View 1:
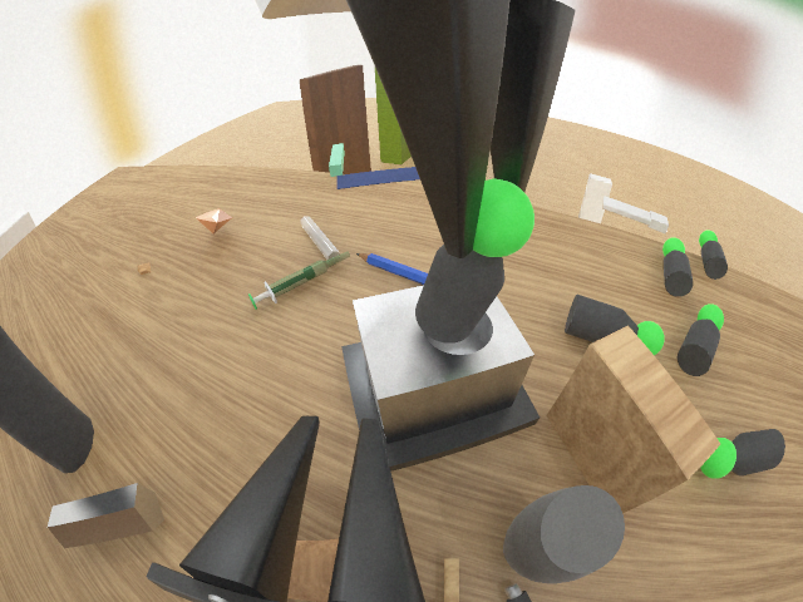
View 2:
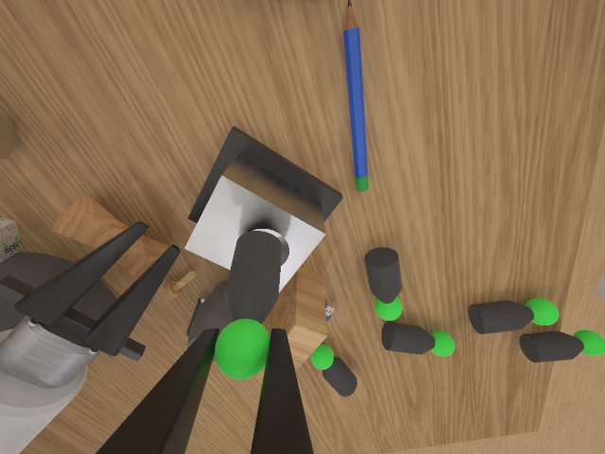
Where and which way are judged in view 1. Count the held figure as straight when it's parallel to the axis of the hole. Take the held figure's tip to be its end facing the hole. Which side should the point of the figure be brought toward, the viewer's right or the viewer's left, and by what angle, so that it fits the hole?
The viewer's right, 13.7°
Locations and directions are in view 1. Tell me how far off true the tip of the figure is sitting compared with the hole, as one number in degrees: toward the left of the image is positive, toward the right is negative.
13.7°
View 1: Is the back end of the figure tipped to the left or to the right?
right
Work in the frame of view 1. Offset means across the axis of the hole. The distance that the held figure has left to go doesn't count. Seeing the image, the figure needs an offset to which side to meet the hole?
The right
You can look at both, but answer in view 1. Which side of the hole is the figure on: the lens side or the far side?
the far side
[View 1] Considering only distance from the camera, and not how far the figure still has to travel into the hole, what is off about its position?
It is too far from the camera
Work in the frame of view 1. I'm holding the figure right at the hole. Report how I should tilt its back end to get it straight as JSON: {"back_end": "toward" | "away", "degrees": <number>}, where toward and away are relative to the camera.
{"back_end": "away", "degrees": 9.5}
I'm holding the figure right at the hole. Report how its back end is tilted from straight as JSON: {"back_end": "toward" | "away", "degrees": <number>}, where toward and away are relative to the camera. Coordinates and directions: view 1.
{"back_end": "toward", "degrees": 9.5}
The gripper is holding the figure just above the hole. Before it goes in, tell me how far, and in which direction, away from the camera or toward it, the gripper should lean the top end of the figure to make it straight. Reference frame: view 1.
9.5 degrees, away from the camera
